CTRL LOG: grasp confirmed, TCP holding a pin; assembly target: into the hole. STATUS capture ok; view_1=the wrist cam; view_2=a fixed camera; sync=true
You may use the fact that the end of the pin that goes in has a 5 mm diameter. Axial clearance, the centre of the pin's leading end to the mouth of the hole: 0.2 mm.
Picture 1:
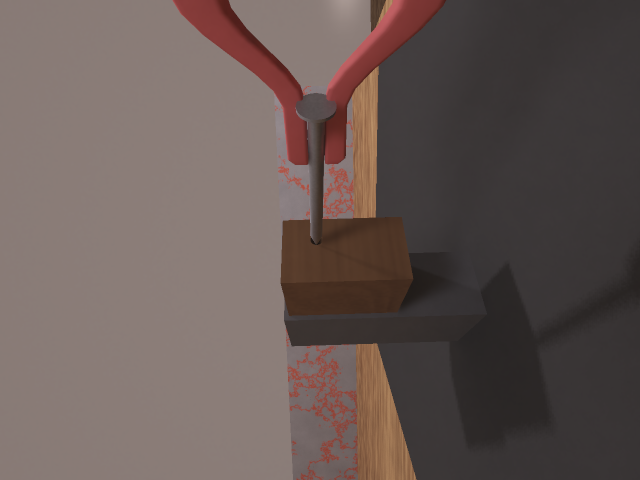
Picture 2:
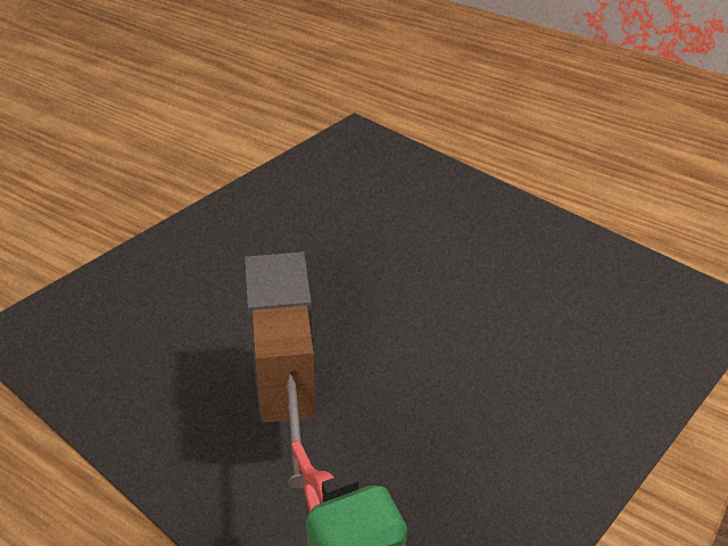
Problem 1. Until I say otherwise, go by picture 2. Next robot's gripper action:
Move the pin 2.4 mm to the right. Then push it straight in.

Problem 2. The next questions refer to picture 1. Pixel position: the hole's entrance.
[316, 239]

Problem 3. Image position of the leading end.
[316, 244]

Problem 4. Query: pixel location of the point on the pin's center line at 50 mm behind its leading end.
[316, 163]

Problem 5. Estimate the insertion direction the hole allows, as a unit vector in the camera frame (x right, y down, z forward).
[0.01, 0.53, 0.85]

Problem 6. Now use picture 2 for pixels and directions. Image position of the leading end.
[290, 374]

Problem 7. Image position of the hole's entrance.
[294, 373]

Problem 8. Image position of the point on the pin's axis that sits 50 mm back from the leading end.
[296, 446]

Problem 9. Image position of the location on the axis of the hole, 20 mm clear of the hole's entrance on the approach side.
[297, 400]

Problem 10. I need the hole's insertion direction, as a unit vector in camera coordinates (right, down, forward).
[-0.14, -0.65, 0.75]

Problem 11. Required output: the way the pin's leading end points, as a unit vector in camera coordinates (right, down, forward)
[-0.13, -0.66, 0.74]

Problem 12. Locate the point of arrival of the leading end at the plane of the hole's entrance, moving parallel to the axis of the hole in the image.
[290, 374]

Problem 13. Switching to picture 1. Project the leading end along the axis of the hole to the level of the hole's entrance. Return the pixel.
[316, 244]

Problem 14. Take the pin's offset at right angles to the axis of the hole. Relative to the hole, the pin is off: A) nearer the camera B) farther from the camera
A
